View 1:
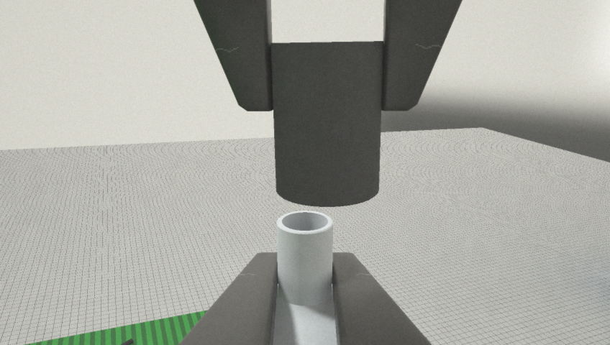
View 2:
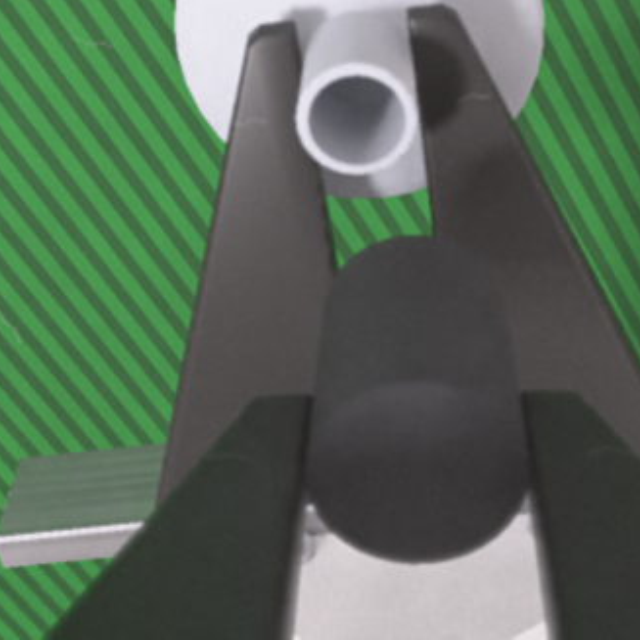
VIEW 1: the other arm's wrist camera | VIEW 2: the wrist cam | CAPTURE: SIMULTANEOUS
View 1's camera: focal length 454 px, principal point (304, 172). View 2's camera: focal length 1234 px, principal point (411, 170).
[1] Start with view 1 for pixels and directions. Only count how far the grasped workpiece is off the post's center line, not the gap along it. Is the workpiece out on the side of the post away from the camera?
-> No
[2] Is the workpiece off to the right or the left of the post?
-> It's off to the right.
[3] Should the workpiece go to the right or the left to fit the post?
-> It should go to the left.
